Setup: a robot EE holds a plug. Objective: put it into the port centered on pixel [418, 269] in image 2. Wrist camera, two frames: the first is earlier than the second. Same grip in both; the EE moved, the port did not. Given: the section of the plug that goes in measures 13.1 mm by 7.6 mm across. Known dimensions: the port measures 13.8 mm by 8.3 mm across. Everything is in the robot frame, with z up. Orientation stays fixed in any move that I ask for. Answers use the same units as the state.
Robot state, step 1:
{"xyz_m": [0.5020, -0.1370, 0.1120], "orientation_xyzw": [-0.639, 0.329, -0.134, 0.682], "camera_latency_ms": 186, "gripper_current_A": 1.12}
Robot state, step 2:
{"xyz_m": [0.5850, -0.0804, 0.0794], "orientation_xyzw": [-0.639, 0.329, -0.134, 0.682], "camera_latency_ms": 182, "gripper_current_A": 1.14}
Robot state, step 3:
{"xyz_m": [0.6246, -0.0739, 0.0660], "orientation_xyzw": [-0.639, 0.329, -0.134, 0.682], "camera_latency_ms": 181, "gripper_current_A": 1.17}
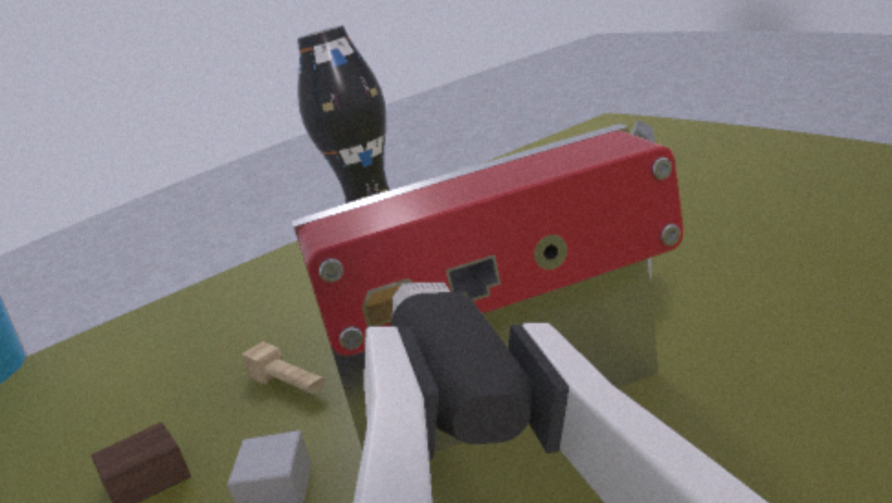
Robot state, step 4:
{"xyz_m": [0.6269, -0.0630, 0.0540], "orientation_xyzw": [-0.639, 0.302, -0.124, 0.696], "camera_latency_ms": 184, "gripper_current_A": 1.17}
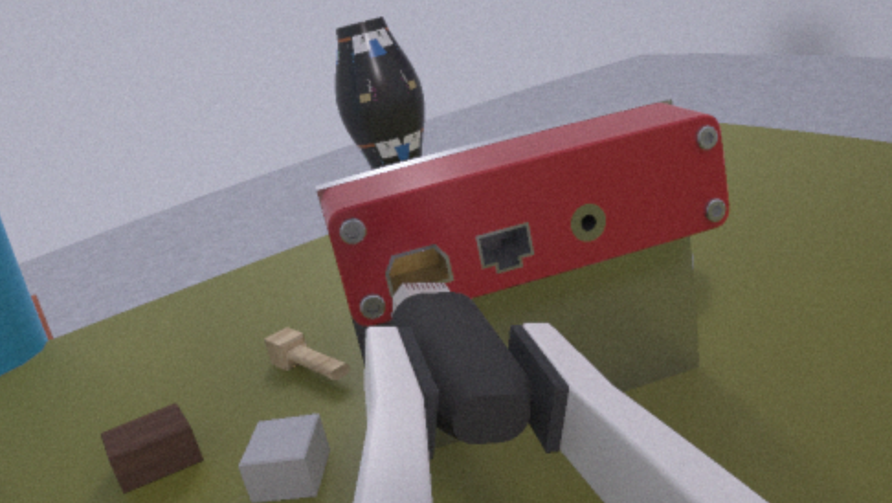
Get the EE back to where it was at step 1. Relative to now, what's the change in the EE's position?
[-0.1249, -0.0740, 0.0580]
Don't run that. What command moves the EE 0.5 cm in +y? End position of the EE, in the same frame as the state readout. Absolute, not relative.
[0.6269, -0.0580, 0.0540]
